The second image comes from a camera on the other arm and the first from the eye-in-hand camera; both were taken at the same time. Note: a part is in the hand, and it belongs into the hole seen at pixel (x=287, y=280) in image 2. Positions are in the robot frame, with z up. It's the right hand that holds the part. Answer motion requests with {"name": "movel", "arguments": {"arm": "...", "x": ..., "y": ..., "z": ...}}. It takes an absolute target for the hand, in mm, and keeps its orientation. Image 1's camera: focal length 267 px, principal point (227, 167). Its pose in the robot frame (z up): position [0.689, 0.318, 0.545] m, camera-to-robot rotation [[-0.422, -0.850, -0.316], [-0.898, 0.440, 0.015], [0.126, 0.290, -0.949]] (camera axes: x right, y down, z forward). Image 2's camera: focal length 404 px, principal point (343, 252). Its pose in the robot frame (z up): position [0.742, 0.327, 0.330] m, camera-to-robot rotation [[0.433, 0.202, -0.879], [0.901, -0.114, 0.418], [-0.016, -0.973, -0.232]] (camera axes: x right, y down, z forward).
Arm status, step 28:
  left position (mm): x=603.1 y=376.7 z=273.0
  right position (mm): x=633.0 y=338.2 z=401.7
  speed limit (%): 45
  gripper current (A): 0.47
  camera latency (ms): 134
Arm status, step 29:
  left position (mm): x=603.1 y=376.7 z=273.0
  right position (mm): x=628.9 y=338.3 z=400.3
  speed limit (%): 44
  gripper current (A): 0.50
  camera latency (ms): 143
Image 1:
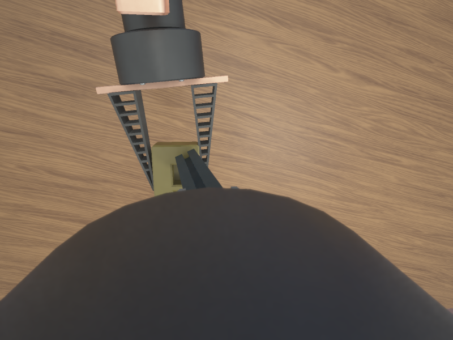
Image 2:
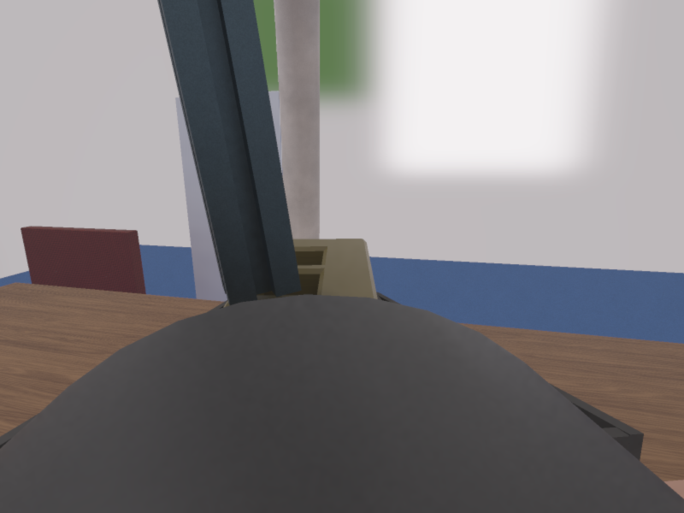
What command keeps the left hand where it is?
{"name": "movel", "arguments": {"arm": "left", "x": 603.1, "y": 376.7, "z": 273.0}}
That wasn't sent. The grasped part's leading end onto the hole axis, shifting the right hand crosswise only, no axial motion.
{"name": "movel", "arguments": {"arm": "right", "x": 619.3, "y": 349.9, "z": 401.3}}
